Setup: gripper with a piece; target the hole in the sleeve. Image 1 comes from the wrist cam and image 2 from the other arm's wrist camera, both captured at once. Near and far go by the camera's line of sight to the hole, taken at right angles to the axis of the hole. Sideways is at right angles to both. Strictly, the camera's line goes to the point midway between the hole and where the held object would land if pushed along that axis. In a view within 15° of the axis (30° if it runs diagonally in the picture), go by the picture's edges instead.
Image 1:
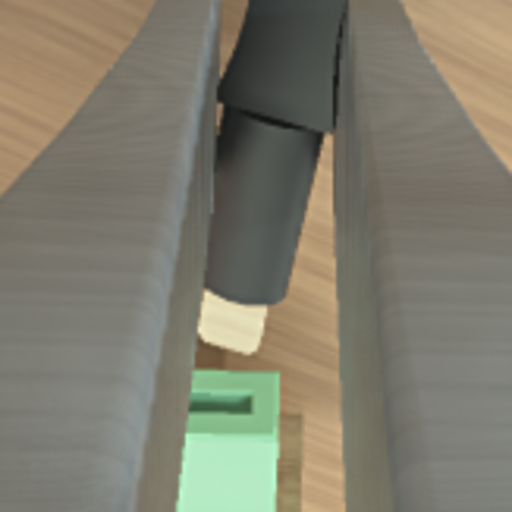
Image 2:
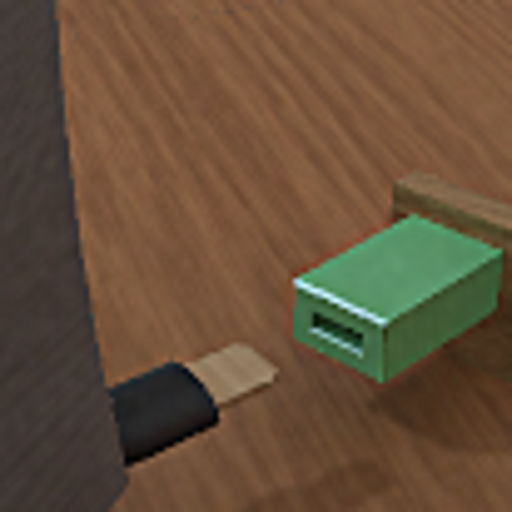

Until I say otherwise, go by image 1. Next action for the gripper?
Swing the piece's back end 7 degrees left, pivoting on its tip. Roll it 13 degrees counterclockwise, as seen from its back end. Move the piece 1 mm left and 1 mm away from the camera. Then guide it straight in.
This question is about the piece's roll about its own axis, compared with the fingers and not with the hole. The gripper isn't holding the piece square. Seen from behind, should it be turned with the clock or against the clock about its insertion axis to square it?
It should be turned against the clock.
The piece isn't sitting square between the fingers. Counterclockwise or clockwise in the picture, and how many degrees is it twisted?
Clockwise, 13°
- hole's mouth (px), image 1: (217, 402)
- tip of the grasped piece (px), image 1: (227, 343)
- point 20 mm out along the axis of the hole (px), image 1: (218, 265)
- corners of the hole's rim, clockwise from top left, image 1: (185, 391), (251, 393), (250, 412), (183, 411)
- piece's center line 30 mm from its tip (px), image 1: (276, 106)
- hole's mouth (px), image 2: (336, 332)
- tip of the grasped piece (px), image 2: (262, 361)
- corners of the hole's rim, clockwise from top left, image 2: (312, 311), (362, 335), (360, 352), (311, 328)
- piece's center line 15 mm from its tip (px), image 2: (140, 416)
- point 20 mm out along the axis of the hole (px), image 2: (200, 413)
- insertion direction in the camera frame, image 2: [0.72, -0.31, 0.61]
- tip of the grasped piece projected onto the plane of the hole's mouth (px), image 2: (329, 321)
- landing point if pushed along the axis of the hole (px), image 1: (226, 410)
